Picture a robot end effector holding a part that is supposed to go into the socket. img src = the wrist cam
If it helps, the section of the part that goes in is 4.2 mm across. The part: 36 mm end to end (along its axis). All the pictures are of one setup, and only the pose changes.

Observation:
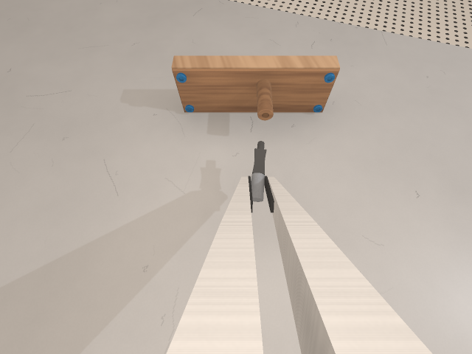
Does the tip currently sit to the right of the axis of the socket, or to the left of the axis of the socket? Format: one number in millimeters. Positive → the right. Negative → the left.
-4
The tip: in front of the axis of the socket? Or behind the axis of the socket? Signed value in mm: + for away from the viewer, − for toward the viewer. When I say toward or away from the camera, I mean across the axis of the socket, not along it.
0

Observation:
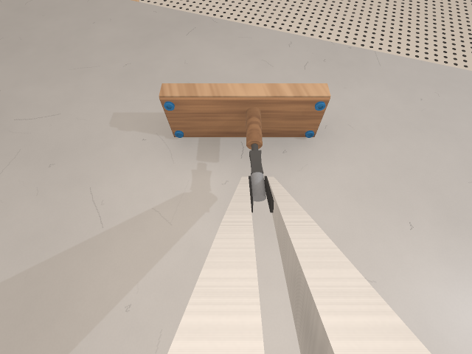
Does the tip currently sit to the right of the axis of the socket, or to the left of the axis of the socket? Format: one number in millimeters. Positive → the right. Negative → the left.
0
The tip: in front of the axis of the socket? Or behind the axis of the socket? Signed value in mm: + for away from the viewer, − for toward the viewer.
-3

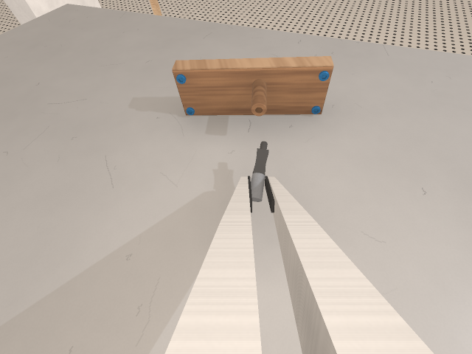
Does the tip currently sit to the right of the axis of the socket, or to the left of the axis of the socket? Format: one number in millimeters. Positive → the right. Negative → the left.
+4
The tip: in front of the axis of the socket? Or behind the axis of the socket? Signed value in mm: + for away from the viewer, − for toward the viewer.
+4

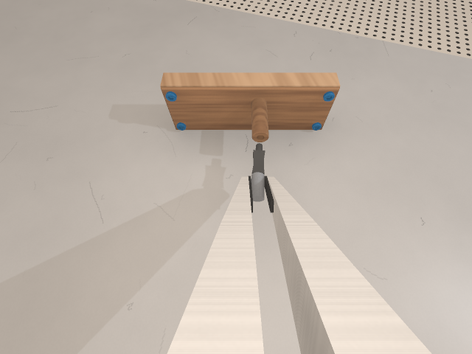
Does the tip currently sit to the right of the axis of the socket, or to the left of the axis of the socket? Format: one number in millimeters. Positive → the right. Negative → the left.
-1
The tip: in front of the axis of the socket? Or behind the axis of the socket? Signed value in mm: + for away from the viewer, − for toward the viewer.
+4

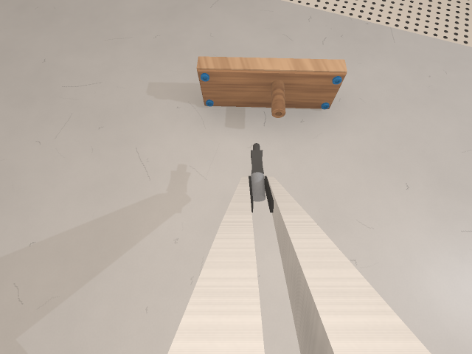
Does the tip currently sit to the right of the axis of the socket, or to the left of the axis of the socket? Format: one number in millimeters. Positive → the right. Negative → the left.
-15
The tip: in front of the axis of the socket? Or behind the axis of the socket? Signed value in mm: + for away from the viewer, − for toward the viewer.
-18

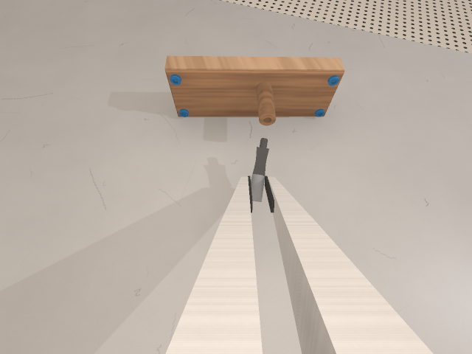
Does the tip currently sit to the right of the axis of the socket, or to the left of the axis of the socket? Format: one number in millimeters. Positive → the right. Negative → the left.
-3
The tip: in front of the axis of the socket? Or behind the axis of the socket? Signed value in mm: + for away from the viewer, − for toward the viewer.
0

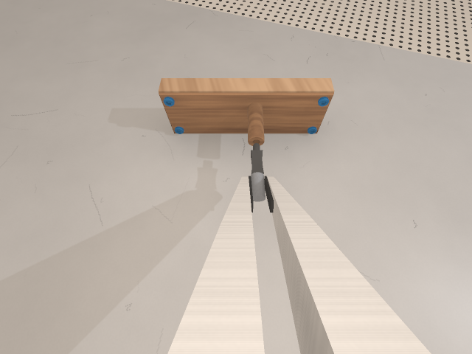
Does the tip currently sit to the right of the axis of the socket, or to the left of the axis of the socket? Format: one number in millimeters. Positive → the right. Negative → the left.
0
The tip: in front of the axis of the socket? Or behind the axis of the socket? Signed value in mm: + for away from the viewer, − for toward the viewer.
0

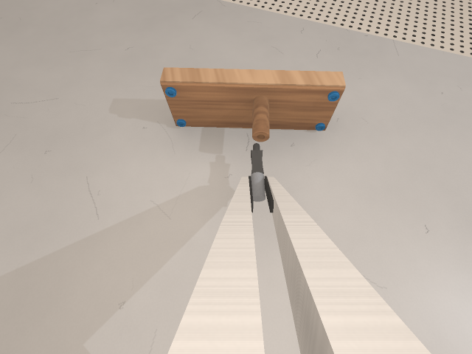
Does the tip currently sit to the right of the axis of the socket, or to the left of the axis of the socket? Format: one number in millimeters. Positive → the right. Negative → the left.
-3
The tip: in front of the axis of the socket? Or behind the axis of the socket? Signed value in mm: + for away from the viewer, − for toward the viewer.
+7
